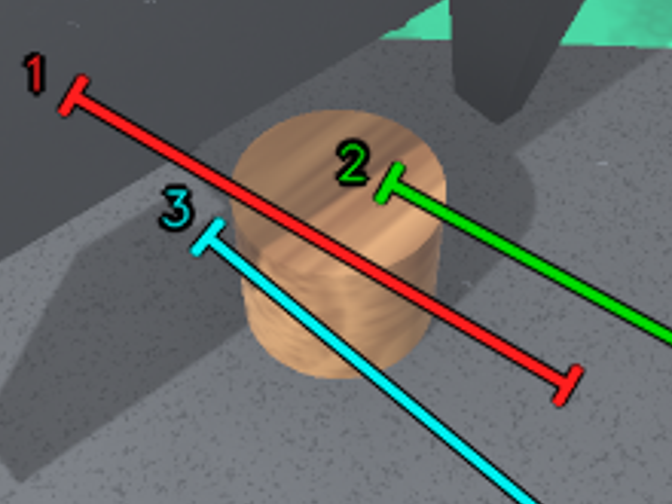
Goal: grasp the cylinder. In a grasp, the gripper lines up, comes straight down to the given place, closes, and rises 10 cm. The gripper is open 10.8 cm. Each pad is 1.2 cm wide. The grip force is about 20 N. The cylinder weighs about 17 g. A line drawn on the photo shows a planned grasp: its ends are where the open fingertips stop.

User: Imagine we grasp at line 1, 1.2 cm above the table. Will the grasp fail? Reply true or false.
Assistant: false
